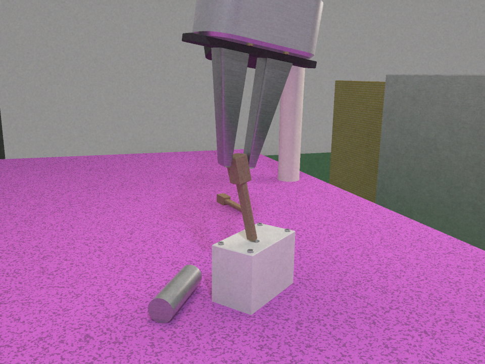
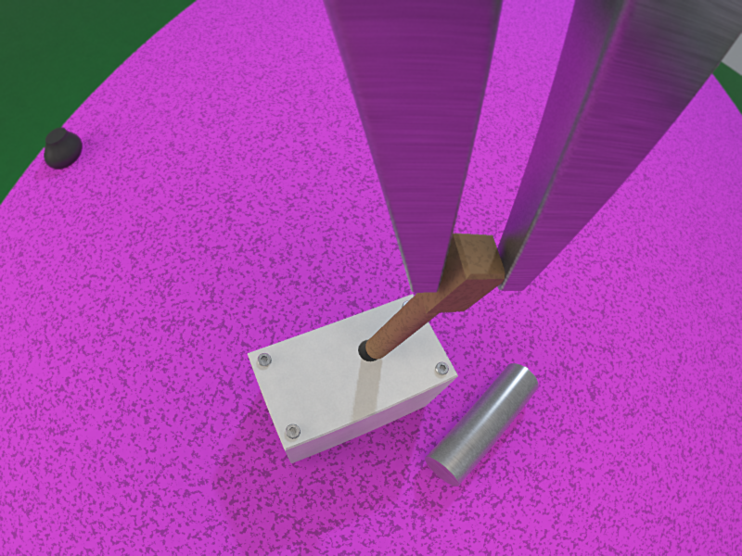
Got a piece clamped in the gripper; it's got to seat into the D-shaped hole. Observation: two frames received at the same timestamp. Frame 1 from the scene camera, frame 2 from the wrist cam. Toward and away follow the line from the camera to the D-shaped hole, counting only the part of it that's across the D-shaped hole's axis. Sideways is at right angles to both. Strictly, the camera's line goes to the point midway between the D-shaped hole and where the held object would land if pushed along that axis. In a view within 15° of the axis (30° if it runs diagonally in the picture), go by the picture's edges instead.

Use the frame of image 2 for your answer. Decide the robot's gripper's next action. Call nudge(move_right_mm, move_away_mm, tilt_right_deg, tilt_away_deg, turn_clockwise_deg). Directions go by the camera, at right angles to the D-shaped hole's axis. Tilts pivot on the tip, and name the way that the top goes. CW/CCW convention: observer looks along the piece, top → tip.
nudge(-2.1, -1.1, -12, -2, -14)
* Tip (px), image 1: (252, 239)
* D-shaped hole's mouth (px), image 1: (254, 240)
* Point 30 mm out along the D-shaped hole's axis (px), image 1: (254, 208)
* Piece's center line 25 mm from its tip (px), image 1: (247, 212)
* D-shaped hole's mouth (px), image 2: (369, 350)
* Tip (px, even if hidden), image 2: (376, 348)
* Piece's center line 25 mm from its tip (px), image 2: (401, 326)
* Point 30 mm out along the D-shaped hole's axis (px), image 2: (381, 319)
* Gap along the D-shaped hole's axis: 2.1 mm
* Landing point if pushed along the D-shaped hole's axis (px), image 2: (375, 350)
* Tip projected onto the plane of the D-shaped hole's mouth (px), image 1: (252, 241)
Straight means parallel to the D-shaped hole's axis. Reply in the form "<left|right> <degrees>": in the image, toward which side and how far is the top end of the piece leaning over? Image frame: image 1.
left 11.3
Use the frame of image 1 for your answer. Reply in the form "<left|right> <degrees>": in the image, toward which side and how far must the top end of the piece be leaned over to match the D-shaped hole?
right 11.3
